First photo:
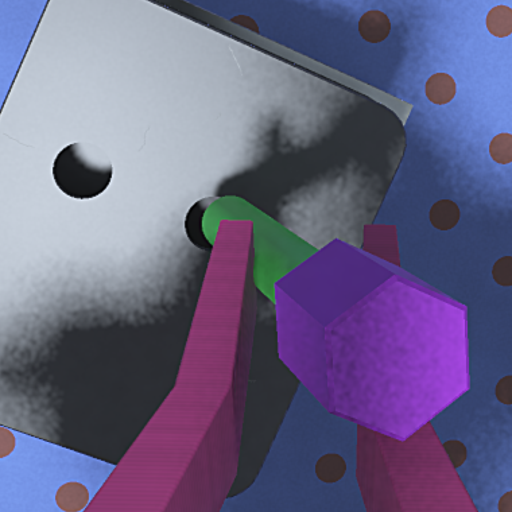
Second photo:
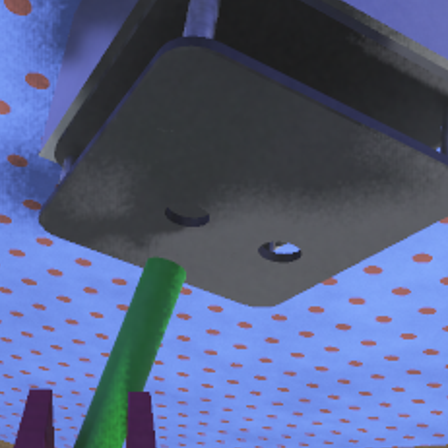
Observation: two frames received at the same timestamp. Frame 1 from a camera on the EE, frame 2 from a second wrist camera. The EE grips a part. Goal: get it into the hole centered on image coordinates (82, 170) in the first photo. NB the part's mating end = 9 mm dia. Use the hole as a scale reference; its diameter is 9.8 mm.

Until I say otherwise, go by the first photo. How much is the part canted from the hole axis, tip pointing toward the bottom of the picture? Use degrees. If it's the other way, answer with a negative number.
0.8

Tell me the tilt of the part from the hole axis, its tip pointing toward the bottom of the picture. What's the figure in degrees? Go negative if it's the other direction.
0.8

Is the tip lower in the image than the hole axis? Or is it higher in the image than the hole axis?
lower

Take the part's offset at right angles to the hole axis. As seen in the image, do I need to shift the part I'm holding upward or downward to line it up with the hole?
upward

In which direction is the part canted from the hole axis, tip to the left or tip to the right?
left
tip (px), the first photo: [229, 222]
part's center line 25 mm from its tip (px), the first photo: [265, 251]
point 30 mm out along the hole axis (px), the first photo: [63, 201]
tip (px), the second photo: [166, 268]
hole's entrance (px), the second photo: [279, 252]
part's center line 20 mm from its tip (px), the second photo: [134, 352]
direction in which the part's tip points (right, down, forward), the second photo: [0.33, -0.89, 0.31]
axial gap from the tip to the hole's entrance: 12 mm
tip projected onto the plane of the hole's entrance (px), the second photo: [175, 219]
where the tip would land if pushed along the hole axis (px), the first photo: [227, 209]

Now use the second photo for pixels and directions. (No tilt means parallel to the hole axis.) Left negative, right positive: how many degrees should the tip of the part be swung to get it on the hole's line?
-10.1°

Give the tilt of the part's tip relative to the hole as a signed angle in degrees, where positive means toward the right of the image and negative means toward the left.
+10.1°
